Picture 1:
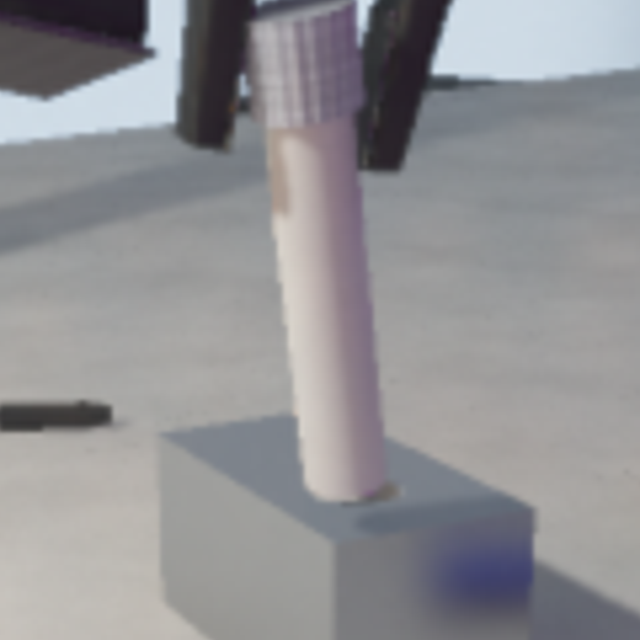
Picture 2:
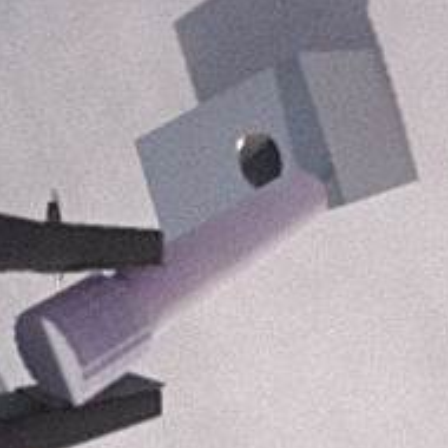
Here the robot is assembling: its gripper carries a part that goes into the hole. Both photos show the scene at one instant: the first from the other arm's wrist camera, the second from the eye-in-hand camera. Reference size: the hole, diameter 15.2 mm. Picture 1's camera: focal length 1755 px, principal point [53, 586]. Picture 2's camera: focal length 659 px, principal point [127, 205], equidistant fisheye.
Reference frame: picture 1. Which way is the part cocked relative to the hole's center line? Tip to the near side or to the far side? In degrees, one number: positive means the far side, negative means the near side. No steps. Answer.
+10
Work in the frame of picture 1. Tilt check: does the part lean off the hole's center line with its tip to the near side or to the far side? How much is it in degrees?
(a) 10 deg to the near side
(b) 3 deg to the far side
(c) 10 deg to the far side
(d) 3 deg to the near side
c
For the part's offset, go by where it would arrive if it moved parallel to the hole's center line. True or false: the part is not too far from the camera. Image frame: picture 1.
True
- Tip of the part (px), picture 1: [346, 483]
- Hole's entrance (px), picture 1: [358, 488]
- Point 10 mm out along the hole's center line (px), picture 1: [358, 433]
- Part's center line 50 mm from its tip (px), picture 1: [315, 185]
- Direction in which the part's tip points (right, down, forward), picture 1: [0.18, 0.85, 0.49]
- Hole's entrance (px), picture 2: [258, 160]
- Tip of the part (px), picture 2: [303, 196]
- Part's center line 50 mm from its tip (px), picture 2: [160, 289]
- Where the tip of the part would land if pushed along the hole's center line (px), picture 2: [324, 190]
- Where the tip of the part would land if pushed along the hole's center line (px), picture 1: [346, 529]
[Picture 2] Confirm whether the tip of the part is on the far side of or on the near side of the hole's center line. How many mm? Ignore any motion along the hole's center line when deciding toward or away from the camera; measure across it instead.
Near side, 18.7 mm
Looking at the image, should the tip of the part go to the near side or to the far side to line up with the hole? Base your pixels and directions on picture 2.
Far side
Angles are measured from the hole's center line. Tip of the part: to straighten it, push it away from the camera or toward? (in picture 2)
Toward
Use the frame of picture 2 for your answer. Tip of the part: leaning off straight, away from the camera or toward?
Away
